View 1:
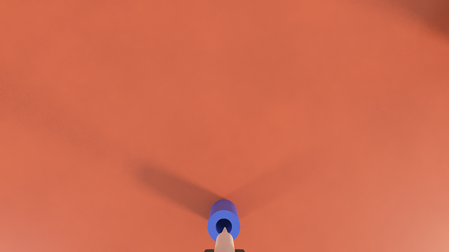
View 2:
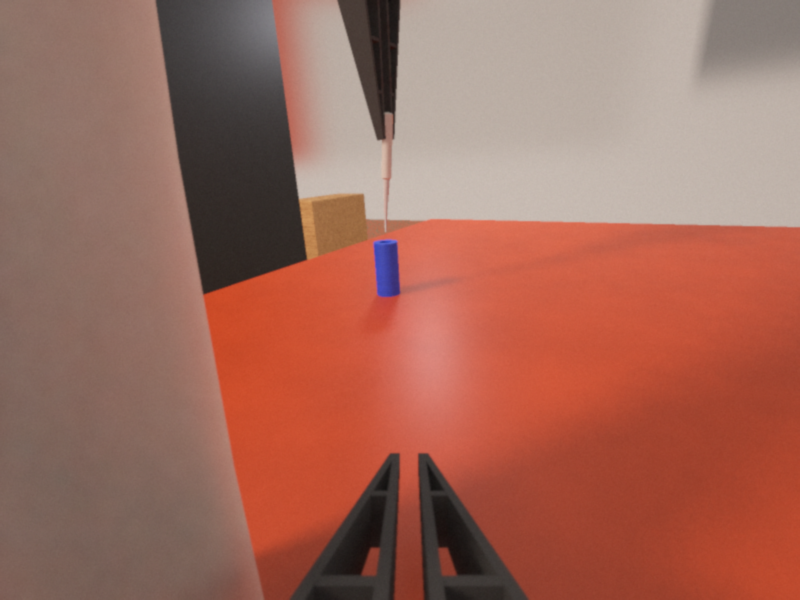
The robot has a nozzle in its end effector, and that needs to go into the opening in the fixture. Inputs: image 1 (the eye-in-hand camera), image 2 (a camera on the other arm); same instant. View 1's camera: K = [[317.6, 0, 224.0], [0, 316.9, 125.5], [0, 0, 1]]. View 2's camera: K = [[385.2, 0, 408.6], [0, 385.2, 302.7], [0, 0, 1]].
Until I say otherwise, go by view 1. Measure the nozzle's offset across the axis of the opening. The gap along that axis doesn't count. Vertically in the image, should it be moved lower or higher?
Lower
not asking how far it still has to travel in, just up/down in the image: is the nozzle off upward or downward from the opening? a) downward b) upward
b
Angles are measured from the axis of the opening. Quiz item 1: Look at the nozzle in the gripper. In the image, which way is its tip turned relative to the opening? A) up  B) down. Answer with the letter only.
B
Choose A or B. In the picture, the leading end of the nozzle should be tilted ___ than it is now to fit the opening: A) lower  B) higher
B
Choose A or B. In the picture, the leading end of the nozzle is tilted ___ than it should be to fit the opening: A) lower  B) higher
A
